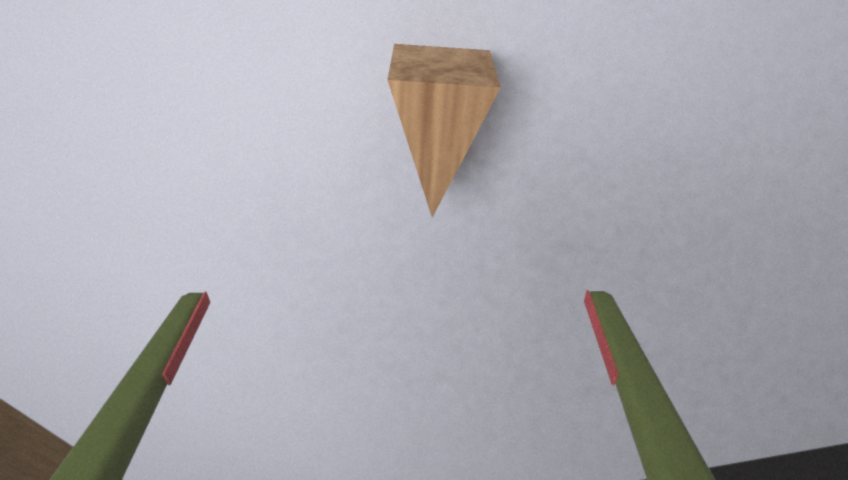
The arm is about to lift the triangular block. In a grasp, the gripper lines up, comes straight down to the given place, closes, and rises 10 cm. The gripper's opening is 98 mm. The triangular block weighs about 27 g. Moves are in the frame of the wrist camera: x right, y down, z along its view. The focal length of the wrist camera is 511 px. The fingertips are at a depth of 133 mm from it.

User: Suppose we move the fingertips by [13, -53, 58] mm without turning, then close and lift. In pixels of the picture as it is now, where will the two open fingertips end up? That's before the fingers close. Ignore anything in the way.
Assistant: [307, 138] and [569, 135]

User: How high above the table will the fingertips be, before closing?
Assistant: 37 mm

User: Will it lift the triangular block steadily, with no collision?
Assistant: Yes.

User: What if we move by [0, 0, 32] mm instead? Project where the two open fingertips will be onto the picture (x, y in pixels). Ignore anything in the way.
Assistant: [250, 285] and [553, 284]

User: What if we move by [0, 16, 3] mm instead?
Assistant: [213, 354] and [581, 354]

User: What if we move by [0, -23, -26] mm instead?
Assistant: [156, 201] and [624, 198]
